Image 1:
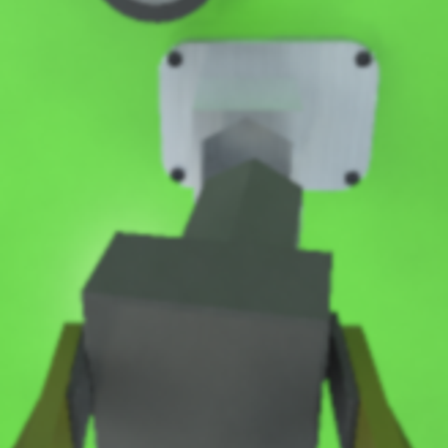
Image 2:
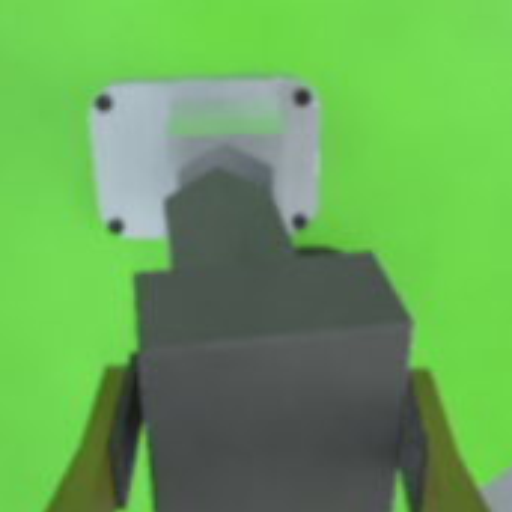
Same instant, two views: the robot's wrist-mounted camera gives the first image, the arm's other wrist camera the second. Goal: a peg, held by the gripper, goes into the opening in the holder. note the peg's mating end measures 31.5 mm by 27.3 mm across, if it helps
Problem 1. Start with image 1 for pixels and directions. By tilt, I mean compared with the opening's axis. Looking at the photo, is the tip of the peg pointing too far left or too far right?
It's pointing too far right.

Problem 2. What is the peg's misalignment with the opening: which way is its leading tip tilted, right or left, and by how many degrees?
Right, 7.4 degrees

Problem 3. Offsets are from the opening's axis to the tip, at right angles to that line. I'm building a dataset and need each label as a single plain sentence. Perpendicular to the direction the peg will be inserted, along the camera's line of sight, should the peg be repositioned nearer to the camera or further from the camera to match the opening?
It should be repositioned nearer to the camera.

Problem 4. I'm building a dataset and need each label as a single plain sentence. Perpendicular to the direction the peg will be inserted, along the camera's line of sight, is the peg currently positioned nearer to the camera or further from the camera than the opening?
It is positioned further from the camera.

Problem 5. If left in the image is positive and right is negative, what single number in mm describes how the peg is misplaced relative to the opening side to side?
-2.1 mm

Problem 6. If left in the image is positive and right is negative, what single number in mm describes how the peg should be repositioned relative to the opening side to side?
+2.1 mm

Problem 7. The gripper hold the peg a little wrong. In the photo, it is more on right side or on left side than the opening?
Right side
